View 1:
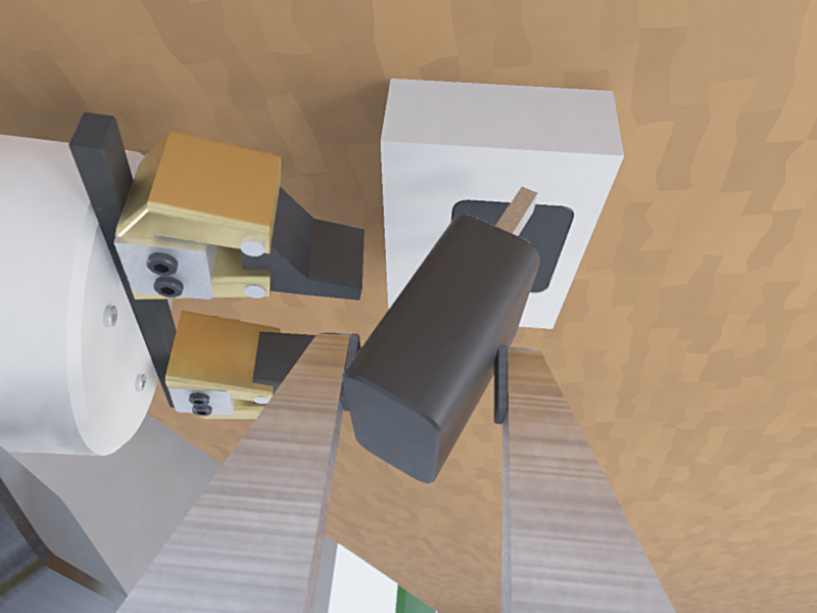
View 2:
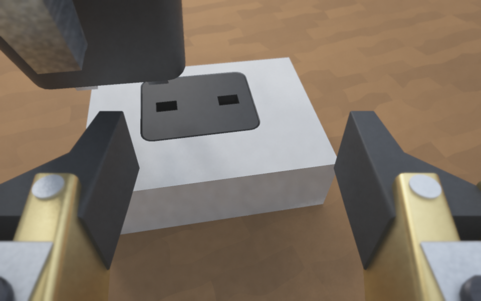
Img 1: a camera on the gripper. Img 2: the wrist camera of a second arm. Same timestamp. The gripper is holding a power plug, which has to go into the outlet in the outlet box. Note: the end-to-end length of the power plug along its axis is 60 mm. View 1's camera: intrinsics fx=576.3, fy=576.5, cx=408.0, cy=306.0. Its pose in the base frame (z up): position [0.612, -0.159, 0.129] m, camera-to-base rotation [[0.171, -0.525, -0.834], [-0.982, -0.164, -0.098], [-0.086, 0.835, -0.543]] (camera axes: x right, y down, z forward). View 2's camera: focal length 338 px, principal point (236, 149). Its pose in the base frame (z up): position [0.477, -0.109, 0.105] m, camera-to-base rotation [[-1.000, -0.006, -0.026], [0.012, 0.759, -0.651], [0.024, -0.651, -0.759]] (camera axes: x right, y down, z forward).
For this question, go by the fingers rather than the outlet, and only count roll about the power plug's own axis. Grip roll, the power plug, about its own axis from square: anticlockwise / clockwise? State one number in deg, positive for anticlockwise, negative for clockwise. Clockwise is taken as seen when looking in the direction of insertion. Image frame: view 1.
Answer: 0
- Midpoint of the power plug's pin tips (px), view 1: (520, 229)
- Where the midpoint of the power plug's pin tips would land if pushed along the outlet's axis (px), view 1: (519, 194)

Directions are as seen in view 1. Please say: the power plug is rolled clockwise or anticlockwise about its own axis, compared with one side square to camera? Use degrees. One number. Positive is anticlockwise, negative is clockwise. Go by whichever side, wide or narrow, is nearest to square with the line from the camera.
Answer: 11
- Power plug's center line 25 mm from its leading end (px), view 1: (473, 304)
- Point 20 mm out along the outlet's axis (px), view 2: (193, 54)
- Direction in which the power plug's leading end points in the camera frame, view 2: [-0.11, 0.27, 0.96]

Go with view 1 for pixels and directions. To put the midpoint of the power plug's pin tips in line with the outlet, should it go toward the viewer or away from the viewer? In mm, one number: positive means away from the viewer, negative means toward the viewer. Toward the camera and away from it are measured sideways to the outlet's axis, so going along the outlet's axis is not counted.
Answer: 22.7

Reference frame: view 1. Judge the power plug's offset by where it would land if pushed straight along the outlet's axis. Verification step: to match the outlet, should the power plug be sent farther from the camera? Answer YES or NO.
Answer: YES
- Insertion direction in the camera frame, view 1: [0.09, -0.84, 0.54]
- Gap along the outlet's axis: 11.6 mm

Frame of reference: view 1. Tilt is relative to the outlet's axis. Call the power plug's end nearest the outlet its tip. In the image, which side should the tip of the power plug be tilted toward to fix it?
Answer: Left

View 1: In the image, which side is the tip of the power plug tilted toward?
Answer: Right
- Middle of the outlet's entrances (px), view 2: (197, 103)
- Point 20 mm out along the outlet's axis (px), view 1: (504, 309)
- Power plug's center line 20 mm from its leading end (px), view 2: (108, 47)
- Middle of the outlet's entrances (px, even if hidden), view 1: (504, 251)
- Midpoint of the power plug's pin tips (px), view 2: (123, 82)
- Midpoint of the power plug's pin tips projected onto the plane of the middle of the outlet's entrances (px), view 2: (131, 108)
